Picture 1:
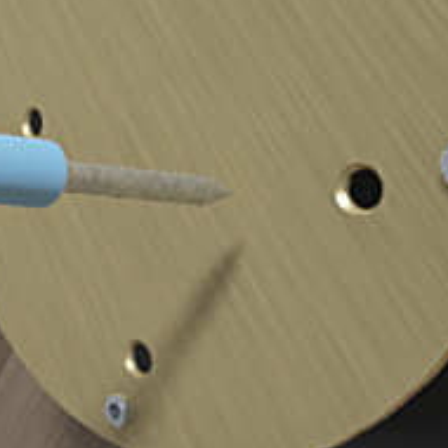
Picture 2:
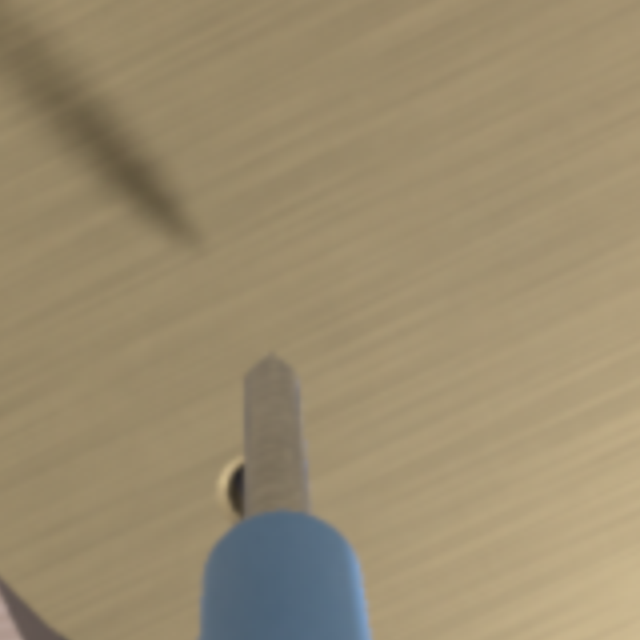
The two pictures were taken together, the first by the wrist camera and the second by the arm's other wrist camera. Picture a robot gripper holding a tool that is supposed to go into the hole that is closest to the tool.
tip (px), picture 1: [231, 194]
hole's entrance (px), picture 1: [358, 189]
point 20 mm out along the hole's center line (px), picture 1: [242, 195]
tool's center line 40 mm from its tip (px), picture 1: [30, 173]
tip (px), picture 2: [270, 355]
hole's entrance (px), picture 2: [258, 493]
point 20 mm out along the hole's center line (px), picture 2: [237, 569]
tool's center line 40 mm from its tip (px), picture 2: [282, 602]
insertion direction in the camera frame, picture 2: [0.04, -0.05, 1.00]
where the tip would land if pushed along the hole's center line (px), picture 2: [277, 336]
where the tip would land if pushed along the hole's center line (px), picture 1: [275, 192]

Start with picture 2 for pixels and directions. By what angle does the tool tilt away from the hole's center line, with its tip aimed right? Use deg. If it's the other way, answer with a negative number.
-5

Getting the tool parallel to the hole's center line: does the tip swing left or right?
right

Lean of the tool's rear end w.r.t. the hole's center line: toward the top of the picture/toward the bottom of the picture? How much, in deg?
down, 10°

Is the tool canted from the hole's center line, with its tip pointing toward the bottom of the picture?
no

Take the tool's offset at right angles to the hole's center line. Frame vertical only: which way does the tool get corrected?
Toward the bottom

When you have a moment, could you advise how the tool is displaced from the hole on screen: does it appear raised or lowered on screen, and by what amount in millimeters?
Raised, 14.4 mm

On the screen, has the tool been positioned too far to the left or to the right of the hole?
It has been positioned too far to the right.

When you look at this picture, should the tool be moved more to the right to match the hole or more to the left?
left

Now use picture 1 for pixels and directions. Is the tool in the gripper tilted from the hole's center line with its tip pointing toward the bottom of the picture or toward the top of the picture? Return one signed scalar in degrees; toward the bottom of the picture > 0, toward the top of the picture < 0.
6

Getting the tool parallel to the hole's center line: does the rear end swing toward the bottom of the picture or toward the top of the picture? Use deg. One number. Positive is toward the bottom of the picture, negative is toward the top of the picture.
6
